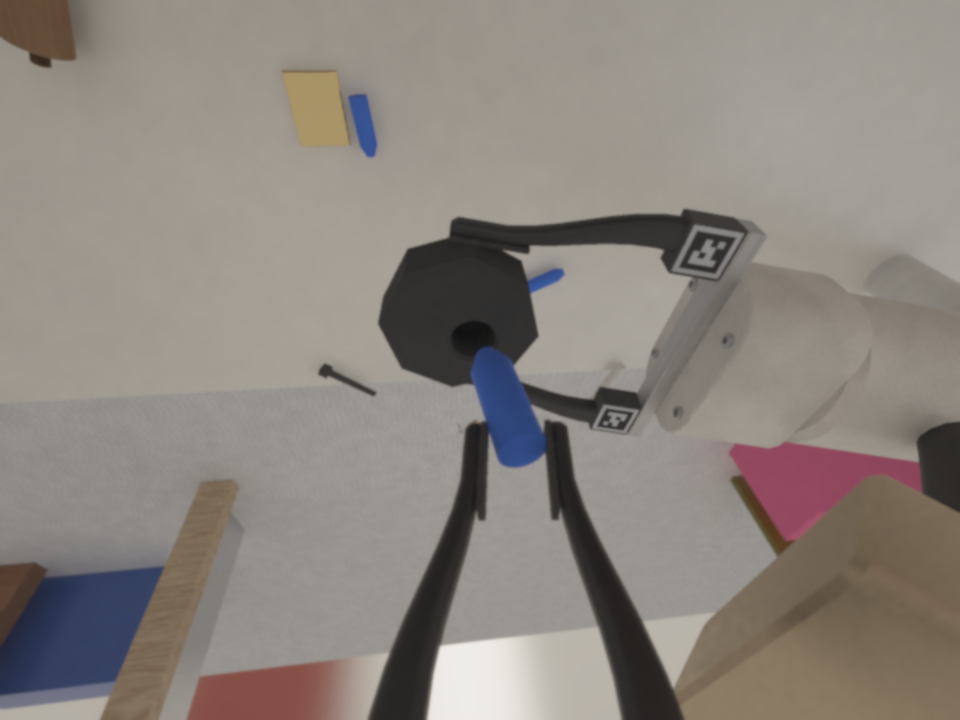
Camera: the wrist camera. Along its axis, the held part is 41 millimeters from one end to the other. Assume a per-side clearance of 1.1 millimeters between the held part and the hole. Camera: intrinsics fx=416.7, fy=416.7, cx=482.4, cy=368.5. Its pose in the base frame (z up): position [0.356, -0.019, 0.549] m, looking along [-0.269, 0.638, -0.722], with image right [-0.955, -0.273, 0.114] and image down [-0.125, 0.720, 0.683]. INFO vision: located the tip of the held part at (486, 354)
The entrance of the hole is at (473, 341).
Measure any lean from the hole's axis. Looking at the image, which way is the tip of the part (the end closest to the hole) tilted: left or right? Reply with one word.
left
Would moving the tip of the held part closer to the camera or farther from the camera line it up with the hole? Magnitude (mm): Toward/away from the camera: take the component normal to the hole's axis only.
0 mm
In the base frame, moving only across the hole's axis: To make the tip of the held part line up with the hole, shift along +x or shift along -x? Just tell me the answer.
+x
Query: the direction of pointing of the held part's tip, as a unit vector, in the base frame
[0.10, 0.07, -0.99]
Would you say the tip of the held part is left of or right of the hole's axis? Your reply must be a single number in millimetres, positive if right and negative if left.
+4
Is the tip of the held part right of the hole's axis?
Yes
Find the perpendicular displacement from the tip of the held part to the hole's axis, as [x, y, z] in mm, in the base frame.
[3.5, 1.4, -0.2]
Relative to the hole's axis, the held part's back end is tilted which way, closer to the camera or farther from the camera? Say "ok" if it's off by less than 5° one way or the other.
ok
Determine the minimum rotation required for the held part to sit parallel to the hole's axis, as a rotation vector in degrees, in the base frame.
[-4, 8, 0]
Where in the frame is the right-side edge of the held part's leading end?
(495, 352)
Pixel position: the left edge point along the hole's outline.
(450, 343)
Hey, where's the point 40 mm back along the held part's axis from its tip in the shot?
(521, 449)
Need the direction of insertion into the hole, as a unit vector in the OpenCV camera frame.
[-0.07, -0.68, 0.73]
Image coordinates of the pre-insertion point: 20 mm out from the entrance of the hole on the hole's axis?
(476, 381)
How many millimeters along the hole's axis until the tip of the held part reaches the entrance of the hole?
8 mm
